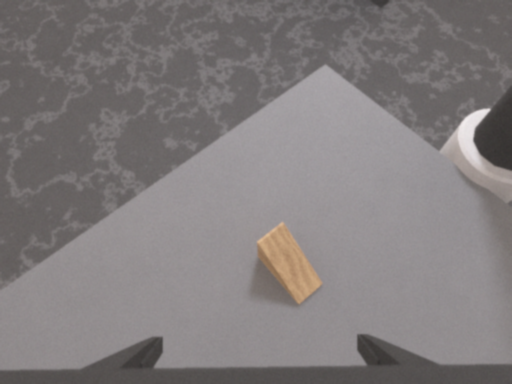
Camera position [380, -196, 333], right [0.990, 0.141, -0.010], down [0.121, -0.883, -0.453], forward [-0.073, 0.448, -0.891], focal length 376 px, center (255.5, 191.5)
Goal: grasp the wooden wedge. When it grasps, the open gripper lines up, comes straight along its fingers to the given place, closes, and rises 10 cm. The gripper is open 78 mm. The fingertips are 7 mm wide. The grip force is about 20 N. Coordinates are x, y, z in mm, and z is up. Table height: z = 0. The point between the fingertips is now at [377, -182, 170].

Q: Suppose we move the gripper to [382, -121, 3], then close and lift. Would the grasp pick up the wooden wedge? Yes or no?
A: No
